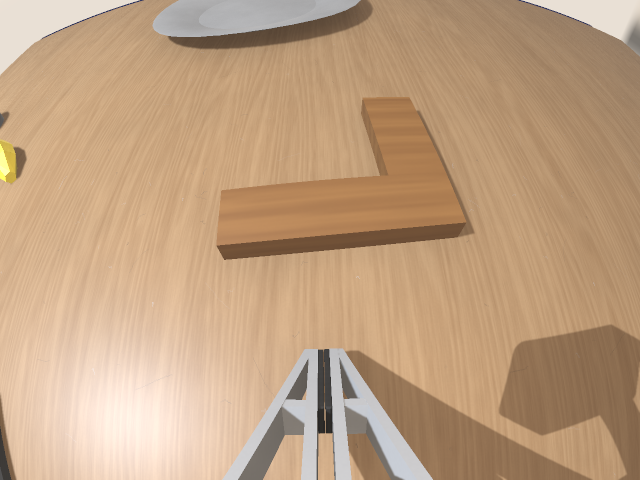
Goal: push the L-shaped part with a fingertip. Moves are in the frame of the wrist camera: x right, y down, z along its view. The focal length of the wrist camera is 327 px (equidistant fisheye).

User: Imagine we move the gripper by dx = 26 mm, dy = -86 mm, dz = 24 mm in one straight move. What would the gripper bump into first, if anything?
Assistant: Nothing

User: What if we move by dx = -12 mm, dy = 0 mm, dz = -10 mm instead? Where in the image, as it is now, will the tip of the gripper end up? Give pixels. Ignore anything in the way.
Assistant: (285, 371)

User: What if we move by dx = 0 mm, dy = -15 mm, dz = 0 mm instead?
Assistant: (324, 317)

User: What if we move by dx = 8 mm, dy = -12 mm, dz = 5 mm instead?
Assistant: (347, 323)
